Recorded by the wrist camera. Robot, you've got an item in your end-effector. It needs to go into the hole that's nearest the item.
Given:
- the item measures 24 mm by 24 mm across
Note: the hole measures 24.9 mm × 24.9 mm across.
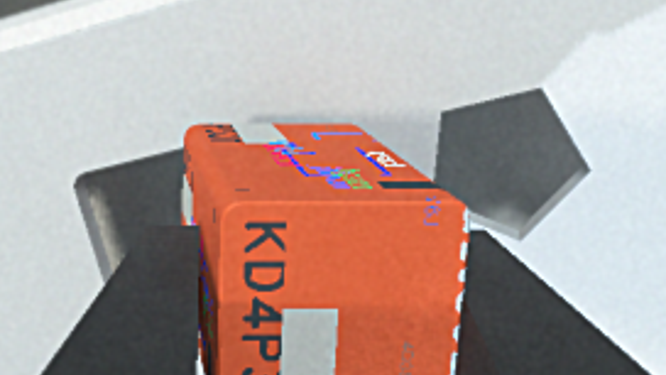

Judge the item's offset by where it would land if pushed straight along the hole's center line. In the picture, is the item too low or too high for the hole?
It's too high in the picture.
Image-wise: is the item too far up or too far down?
Too far up
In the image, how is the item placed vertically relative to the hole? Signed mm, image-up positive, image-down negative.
+6 mm
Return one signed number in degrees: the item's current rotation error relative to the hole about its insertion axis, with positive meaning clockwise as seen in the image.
17
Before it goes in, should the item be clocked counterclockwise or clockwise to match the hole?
counterclockwise
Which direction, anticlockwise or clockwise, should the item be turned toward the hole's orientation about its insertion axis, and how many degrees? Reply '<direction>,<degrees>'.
anticlockwise,17
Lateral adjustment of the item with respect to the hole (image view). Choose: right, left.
Left
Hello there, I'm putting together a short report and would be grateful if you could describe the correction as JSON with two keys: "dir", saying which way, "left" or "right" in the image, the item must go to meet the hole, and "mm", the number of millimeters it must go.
{"dir": "left", "mm": 15}
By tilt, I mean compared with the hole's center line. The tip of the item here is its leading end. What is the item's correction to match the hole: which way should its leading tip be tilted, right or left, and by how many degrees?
Right, 16 degrees
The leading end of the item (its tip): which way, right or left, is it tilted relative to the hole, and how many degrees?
Left, 16°
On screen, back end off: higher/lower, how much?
Higher, 3°
